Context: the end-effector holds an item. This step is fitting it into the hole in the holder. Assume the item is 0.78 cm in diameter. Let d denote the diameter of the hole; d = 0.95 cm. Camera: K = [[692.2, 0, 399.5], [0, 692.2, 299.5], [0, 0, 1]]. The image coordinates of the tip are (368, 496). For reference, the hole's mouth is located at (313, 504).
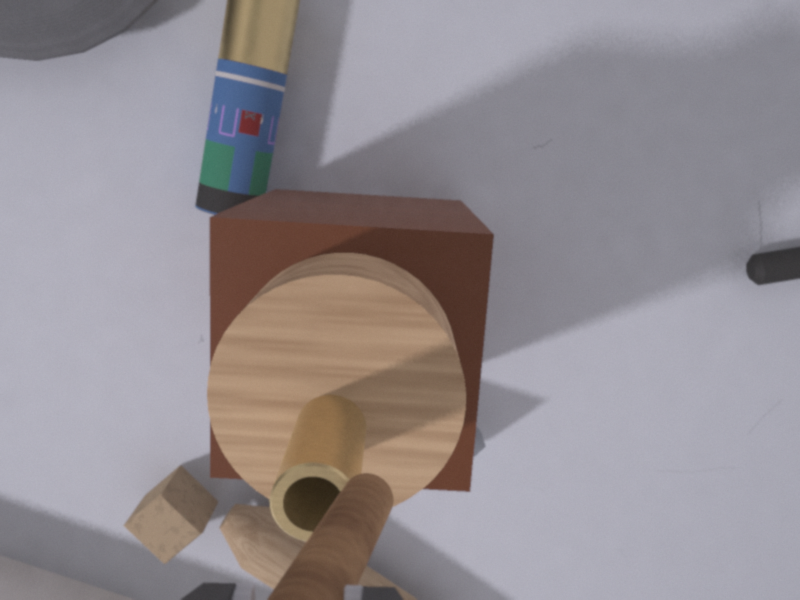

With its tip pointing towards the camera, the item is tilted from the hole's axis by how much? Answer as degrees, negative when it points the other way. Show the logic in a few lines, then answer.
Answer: Tip at (368, 496)
20 mm back along its center line: (335, 556)
If it were straight, that would be at (361, 579)
The difference has a component of 16.3 px closer to the camera
At about 7.22 px/mm, that's 16.3 / 7.22 = 2.3 mm
Its tail end leans asin(2.3 / 20) = 7° that way, so its tip points farther from the camera
Answer: -7
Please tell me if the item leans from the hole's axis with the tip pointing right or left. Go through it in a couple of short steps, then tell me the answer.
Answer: Tip at (368, 496)
20 mm back along its center line: (335, 556)
If it were straight, that would be at (361, 579)
The difference has a component of 30.0 px left
At about 8.16 px/mm, that's 30.0 / 8.16 = 3.7 mm
Its tail end leans asin(3.7 / 20) = 11° that way, so its tip points right
Answer: right
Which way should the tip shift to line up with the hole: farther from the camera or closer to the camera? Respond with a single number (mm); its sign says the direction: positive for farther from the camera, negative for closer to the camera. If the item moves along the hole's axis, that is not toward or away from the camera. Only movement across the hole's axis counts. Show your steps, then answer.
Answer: Tip at (368, 496), hole at (313, 504)
Gap along the axis ≈ 1.8 mm
Pushed straight in, it lands at (369, 490)
Its miss has a component of 21.4 px closer to the camera
Scale that way ≈ 5.9 px/mm
Offset = 21.4 / 5.9 = 3.6 mm
Answer: 3.6
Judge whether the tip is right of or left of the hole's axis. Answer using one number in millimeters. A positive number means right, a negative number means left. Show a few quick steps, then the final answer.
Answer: Tip at (368, 496), hole at (313, 504)
Gap along the axis ≈ 1.8 mm
Pushed straight in, it lands at (369, 490)
Its miss has a component of 52.9 px right
Scale that way ≈ 6.51 px/mm
Offset = 52.9 / 6.51 = 8.1 mm
Answer: 8.1
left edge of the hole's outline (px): (283, 499)
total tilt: 12°
